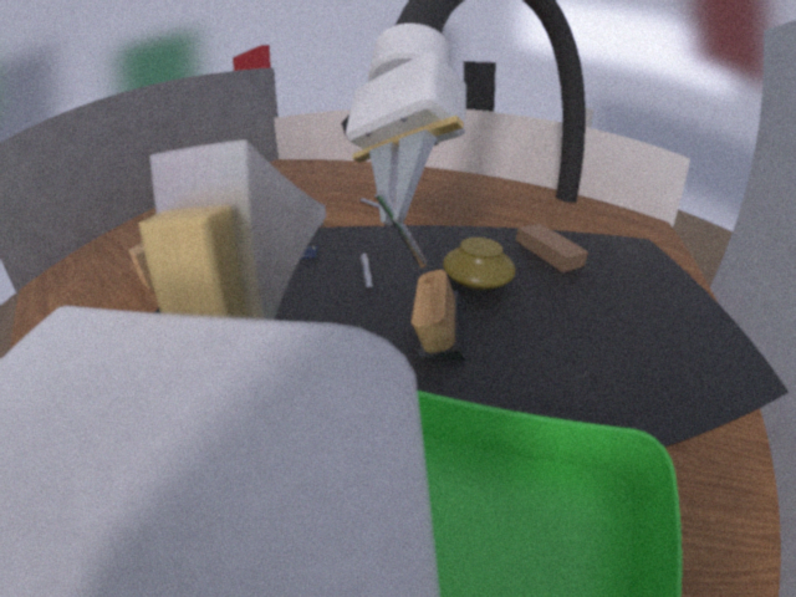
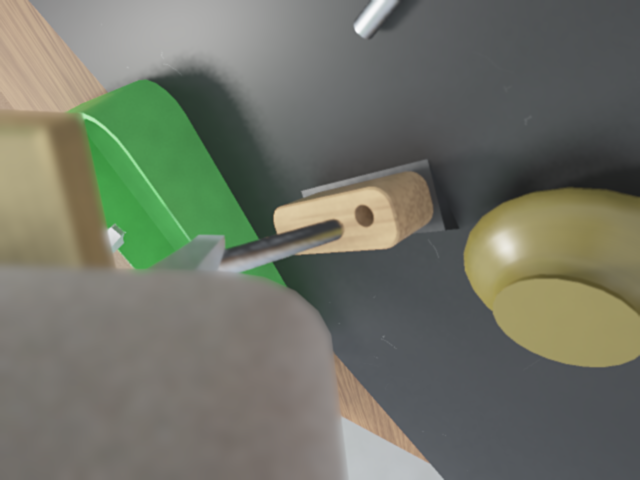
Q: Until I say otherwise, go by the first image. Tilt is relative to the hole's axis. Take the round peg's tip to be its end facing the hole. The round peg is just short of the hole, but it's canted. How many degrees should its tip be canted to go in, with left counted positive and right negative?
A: +7.8°
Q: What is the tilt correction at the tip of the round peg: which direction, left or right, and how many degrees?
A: Left, 7.8°
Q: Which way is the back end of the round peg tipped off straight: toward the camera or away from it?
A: The back end is tipped toward the camera.
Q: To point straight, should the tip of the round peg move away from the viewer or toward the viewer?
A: toward
